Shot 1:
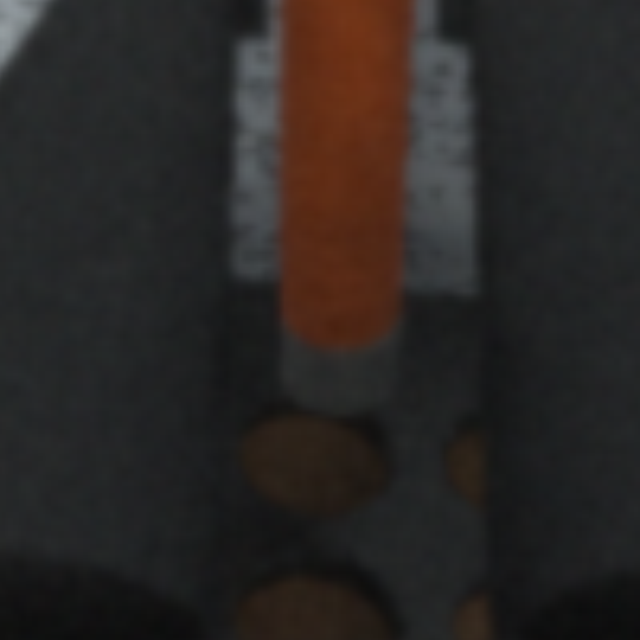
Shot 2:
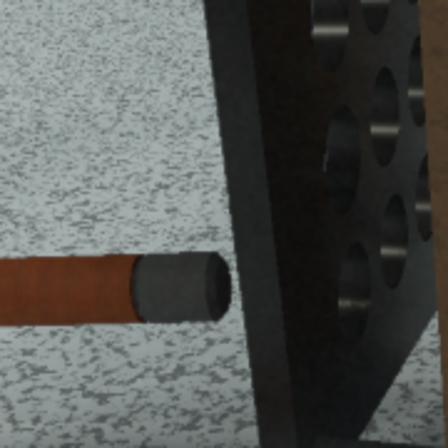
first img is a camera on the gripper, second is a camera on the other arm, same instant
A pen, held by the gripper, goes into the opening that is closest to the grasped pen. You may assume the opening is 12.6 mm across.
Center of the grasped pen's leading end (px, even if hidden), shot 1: (338, 377)
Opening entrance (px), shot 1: (317, 450)
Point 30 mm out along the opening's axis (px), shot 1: (373, 258)
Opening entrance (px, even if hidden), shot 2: (318, 291)
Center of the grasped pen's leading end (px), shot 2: (224, 286)
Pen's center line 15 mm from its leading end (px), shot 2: (109, 289)
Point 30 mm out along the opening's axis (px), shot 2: (97, 279)
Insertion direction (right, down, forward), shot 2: [0.96, 0.06, -0.28]
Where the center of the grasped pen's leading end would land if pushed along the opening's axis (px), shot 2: (318, 291)
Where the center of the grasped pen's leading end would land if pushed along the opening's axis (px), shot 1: (317, 451)

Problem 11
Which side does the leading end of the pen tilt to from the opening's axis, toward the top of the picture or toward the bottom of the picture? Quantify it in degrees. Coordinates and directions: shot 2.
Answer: 5 deg up

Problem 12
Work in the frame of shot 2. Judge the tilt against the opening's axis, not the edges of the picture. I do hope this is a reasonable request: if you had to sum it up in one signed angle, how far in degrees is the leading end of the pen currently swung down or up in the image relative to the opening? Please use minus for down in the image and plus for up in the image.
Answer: +5°

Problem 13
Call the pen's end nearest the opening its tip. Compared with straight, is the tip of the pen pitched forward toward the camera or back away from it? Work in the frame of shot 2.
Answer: The tip is pitched back away from the camera.

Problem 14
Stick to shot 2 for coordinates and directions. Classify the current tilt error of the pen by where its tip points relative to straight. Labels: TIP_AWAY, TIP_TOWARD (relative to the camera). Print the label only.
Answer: TIP_AWAY
